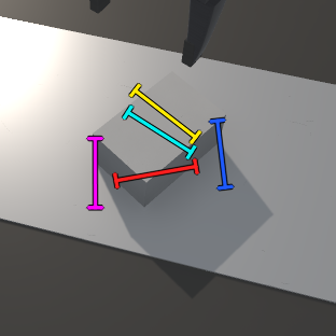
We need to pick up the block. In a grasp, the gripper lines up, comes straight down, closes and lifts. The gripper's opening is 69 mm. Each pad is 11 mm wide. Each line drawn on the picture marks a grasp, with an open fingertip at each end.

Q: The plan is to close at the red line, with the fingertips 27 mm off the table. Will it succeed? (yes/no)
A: no
